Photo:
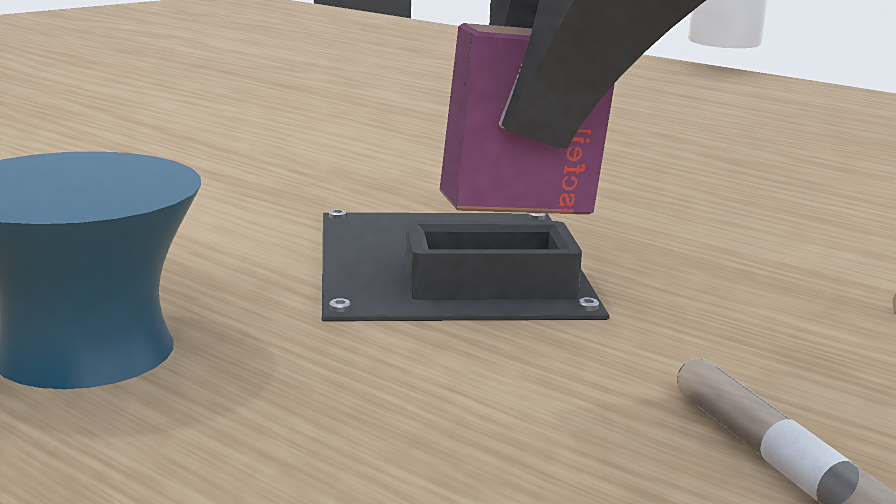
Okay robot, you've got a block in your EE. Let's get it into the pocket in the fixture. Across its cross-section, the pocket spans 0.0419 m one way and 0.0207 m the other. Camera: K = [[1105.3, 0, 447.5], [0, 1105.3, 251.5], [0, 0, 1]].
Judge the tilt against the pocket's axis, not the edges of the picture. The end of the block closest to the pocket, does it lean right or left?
It leans left.

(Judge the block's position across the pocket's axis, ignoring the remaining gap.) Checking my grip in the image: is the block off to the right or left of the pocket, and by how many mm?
Right, 6 mm

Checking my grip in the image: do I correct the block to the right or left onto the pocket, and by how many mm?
Left, 6 mm

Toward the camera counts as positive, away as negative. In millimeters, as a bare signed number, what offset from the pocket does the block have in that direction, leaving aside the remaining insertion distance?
72

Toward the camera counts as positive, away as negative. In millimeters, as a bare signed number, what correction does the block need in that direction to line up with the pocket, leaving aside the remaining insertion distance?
-72

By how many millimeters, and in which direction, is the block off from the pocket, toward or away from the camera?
72 mm toward the camera
